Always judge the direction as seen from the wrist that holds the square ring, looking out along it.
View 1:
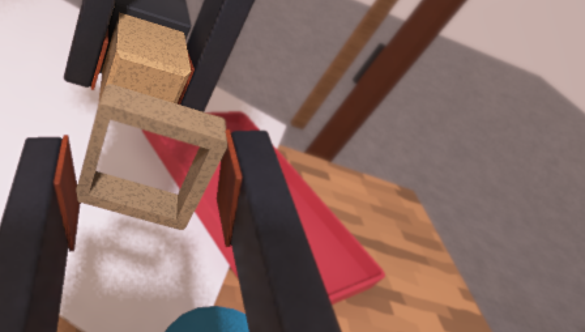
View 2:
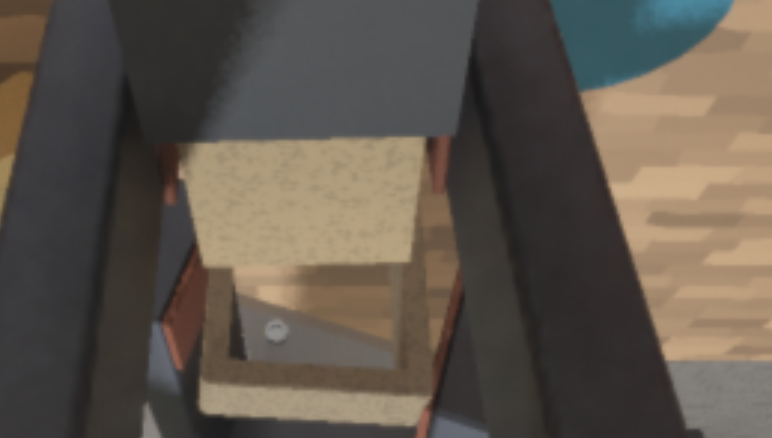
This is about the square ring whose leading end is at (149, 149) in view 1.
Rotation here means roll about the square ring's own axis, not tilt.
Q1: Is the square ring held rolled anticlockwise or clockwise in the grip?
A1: clockwise
